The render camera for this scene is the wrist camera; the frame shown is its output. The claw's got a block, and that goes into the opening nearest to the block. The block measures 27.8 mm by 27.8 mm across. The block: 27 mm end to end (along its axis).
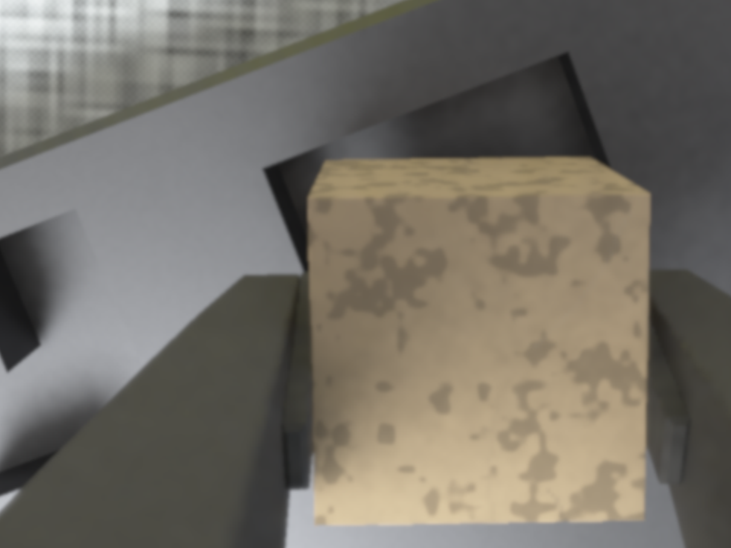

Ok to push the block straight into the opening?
No. Twist the block 20.4° counterclockwise, as seen from its rear end. Then slide it straight in.
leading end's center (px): [458, 287]
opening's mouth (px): [471, 261]
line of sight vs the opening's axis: 11.9°
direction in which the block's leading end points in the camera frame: [-0.02, -0.12, 0.99]
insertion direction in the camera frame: [0.02, -0.12, 0.99]
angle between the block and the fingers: 17.4°
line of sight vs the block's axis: 13.6°
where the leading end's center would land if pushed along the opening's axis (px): [457, 281]
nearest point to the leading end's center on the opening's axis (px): [472, 266]
